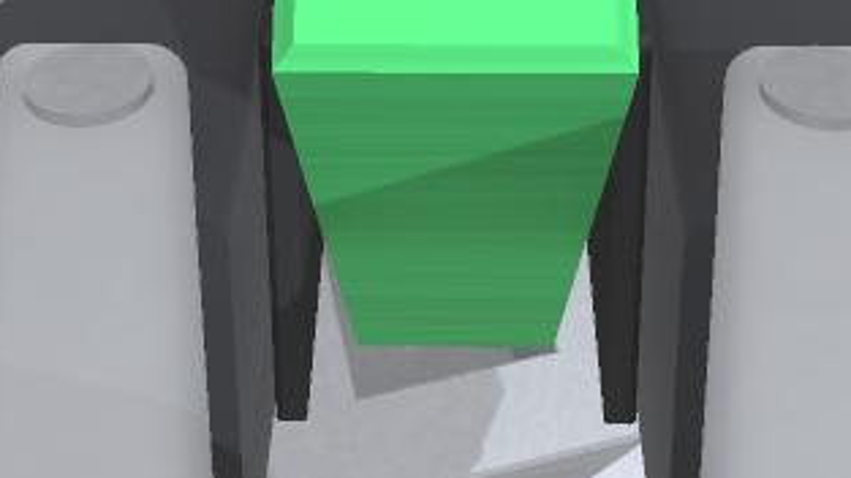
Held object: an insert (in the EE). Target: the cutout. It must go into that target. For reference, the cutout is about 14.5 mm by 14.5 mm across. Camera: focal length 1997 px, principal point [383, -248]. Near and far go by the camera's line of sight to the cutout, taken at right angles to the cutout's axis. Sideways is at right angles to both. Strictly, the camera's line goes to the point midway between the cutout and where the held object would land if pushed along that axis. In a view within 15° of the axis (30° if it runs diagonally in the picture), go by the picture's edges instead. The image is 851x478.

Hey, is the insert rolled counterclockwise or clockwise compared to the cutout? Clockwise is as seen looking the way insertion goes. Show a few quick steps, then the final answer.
Across its leading end, its midline runs from [371, 249] to [538, 250]
Matched to the cutout, that would run from [374, 270] to [535, 229]
So it's rolled about 15° clockwise
So: Clockwise
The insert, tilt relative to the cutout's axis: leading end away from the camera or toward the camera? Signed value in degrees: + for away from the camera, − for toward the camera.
7
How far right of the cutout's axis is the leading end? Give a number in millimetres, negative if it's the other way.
0.6
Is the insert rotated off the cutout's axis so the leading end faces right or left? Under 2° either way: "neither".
Right
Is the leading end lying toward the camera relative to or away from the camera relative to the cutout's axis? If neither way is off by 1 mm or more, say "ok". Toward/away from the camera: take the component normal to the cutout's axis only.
ok
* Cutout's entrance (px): [432, 271]
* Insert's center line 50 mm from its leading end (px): [454, 39]
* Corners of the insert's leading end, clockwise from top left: [373, 166], [537, 167], [540, 336], [370, 335]
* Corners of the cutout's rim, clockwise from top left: [311, 194], [502, 154], [556, 350], [357, 397]
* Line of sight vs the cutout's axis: 15°
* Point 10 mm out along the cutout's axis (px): [453, 236]
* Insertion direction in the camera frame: [-0.12, 0.46, 0.88]
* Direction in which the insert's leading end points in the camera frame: [0.03, 0.41, 0.91]
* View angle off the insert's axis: 10°
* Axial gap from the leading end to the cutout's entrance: 9.8 mm
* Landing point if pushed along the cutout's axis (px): [434, 283]
